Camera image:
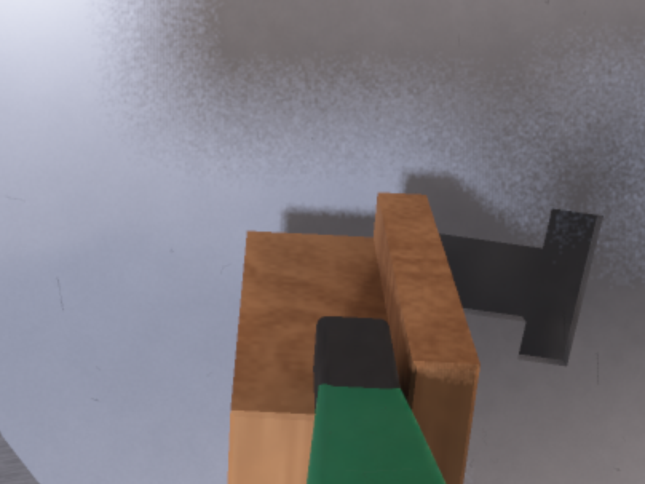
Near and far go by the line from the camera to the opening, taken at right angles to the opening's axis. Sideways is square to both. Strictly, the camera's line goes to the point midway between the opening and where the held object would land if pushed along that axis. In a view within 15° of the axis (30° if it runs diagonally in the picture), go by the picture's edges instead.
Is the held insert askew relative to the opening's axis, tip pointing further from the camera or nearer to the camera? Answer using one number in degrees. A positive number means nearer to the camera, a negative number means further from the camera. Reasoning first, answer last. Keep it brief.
Tip at (331, 269)
10 mm back along its center line: (333, 293)
If it were straight, that would be at (334, 286)
The difference has a component of 5.5 px further from the camera
At about 5.54 px/mm, that's 5.5 / 5.54 = 1.0 mm
Its back end leans asin(1.0 / 10) = 6° that way, so its tip points nearer to the camera
Answer: 6
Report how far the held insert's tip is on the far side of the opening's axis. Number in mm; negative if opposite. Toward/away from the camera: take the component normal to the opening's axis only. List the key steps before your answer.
Tip at (331, 269), opening at (506, 281)
Gap along the axis ≈ 27.8 mm
Pushed straight in, it lands at (322, 230)
Its miss has a component of 126.5 px nearer to the camera
Scale that way ≈ 4.63 px/mm
Offset = 126.5 / 4.63 = 27.3 mm
Answer: -27.3
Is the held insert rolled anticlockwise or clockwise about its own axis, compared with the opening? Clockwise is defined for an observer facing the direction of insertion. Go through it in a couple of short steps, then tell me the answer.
Across its tip, its midline runs from (248, 265) to (413, 274)
Matched to the opening, that would run from (249, 257) to (412, 281)
So it's rolled about 6° anticlockwise
Answer: Anticlockwise
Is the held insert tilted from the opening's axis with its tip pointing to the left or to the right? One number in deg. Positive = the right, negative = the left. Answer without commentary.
5
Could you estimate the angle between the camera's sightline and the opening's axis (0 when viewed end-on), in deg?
21
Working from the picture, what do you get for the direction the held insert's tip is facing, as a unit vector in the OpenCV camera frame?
[0.02, -0.40, 0.91]
